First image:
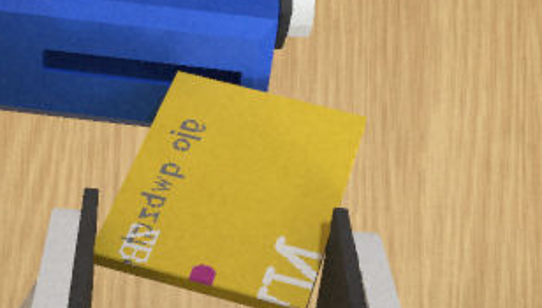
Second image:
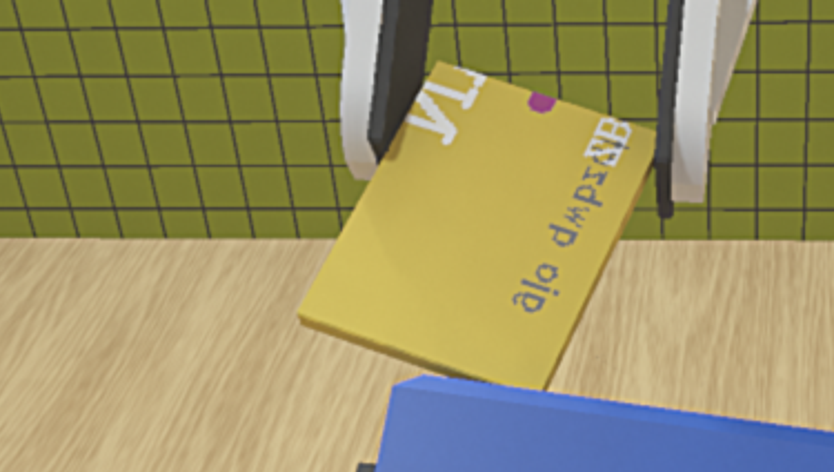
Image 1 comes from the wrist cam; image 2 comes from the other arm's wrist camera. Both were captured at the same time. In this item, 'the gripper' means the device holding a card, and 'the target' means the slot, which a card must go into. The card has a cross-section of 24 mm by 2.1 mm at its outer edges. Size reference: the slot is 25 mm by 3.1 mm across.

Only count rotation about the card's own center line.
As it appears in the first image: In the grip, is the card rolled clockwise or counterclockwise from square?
Counterclockwise
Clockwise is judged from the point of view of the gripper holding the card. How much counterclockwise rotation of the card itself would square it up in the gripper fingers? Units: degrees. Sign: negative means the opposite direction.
-2
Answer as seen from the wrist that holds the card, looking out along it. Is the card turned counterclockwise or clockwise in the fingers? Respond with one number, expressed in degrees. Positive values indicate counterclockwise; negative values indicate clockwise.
+2
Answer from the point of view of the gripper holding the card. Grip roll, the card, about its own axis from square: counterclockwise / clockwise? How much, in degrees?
2° counterclockwise
